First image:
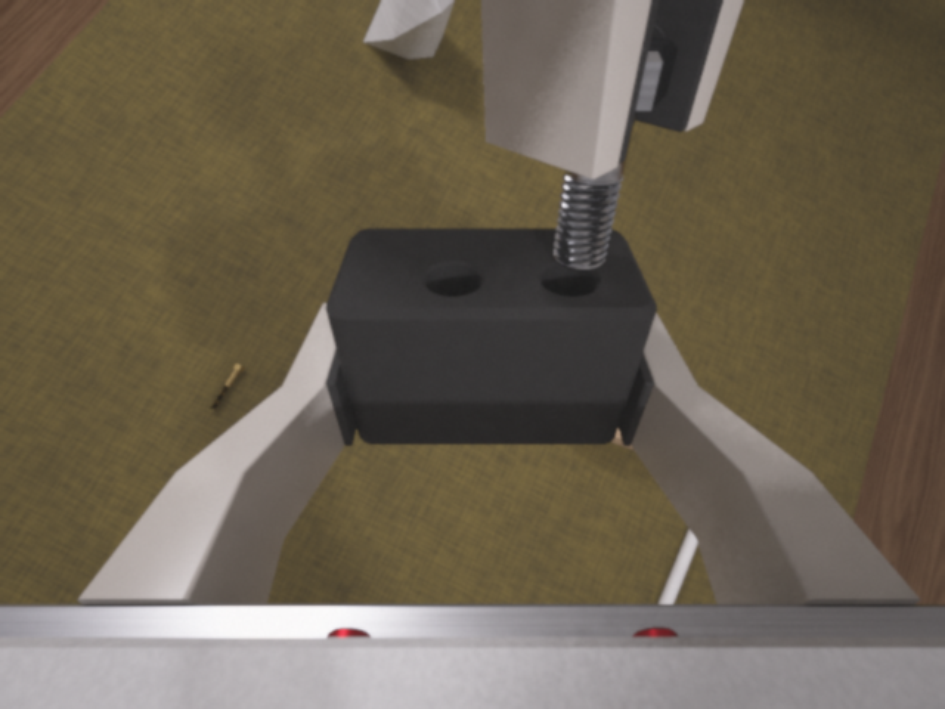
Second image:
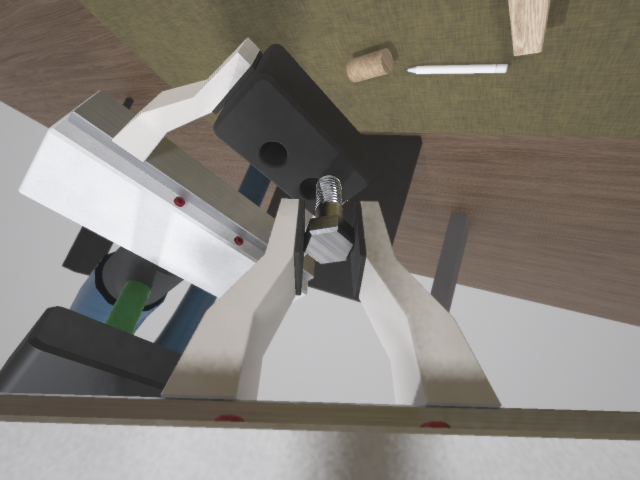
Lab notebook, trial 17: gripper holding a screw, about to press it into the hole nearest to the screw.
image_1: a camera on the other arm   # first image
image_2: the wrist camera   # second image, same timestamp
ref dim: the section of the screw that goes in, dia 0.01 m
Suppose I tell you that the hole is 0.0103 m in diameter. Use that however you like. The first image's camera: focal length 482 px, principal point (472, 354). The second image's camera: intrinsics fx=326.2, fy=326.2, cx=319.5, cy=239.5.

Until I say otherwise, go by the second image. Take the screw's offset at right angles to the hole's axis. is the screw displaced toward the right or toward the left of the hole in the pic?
toward the right

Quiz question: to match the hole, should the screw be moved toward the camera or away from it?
Away from it

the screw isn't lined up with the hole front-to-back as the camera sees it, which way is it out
forward, toward the camera

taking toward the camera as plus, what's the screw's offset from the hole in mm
+2 mm
